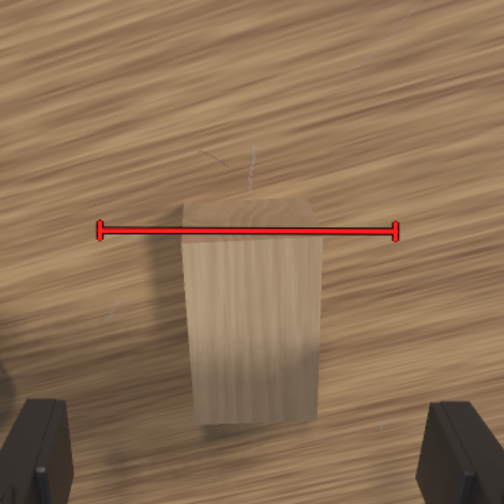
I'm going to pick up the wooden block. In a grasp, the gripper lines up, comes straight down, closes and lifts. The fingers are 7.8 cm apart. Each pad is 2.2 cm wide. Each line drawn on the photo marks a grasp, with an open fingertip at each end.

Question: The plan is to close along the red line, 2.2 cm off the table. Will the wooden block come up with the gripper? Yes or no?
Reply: Yes
